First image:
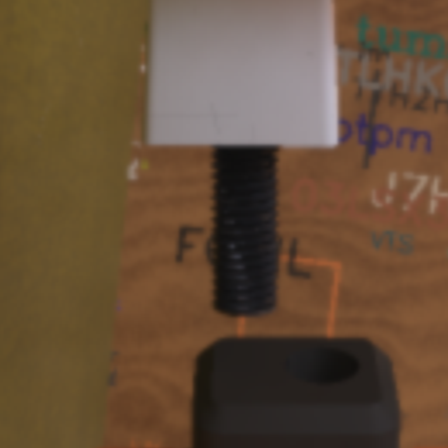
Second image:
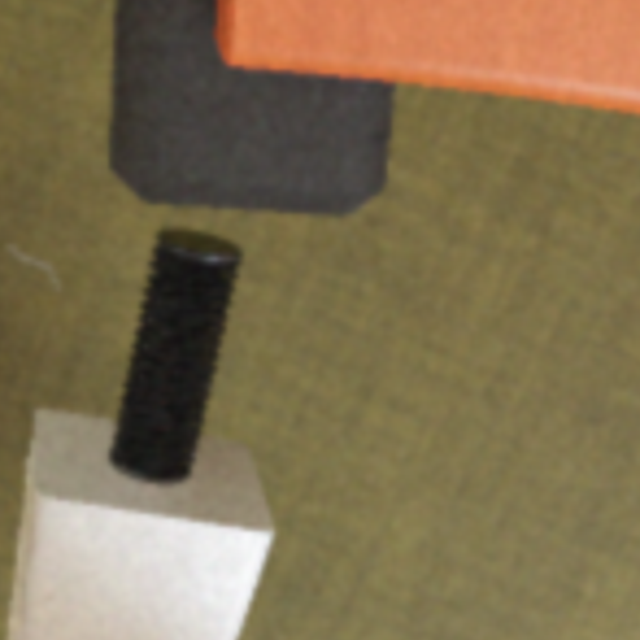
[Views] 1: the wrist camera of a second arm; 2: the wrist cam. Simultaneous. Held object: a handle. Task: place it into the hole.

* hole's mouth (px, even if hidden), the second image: [229, 190]
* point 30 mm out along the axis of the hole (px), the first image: [329, 127]
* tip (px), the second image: [199, 241]
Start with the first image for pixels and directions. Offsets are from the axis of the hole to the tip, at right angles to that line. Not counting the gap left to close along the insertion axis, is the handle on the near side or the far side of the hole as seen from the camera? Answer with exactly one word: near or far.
far
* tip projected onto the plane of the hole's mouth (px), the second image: [204, 165]
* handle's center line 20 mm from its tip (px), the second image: [153, 450]
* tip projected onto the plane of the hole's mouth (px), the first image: [245, 357]
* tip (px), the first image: [245, 307]
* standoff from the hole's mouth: 6.8 mm
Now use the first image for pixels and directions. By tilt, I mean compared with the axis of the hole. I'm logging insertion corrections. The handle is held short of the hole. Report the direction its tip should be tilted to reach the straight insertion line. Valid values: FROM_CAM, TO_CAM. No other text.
FROM_CAM
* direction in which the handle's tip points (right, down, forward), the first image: [0.00, 0.88, 0.48]
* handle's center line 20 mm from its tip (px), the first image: [244, 141]
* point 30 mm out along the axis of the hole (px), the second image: [205, 529]
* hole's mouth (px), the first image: [322, 364]
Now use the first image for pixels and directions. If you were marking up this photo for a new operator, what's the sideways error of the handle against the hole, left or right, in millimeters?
Left, 9.3 mm
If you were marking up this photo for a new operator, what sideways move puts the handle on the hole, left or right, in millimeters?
Right, 9.3 mm
